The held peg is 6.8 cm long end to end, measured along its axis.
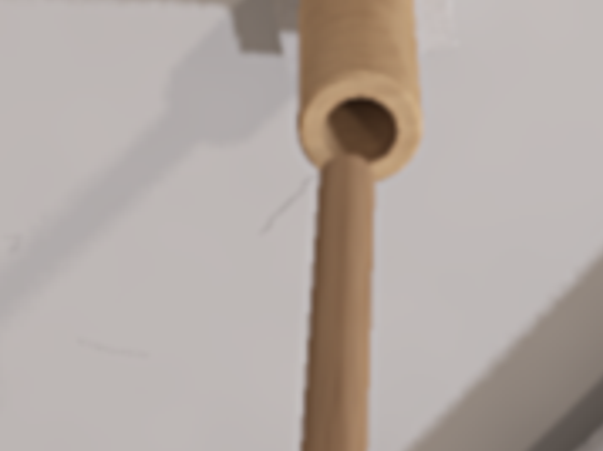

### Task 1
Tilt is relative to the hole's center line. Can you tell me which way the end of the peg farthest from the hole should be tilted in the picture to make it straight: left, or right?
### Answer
Right
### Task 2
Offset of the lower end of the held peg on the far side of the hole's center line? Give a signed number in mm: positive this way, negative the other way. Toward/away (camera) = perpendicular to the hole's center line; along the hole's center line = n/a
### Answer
0.6
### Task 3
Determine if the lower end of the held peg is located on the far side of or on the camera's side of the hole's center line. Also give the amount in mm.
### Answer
0.6 mm to the far side
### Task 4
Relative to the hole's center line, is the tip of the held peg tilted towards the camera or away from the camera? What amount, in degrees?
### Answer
0 degrees
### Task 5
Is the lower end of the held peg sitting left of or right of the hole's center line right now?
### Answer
left
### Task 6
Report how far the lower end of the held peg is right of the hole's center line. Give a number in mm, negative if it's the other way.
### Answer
-1.1
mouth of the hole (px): (360, 131)
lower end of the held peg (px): (346, 179)
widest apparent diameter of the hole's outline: 77 px
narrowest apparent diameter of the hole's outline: 69 px
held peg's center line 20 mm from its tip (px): (339, 327)
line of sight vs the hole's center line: 29 degrees
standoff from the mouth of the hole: 6.3 mm
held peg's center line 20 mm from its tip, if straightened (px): (349, 326)
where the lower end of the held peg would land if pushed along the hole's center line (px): (346, 138)
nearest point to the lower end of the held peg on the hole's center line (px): (361, 172)
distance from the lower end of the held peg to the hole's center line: 1.3 mm
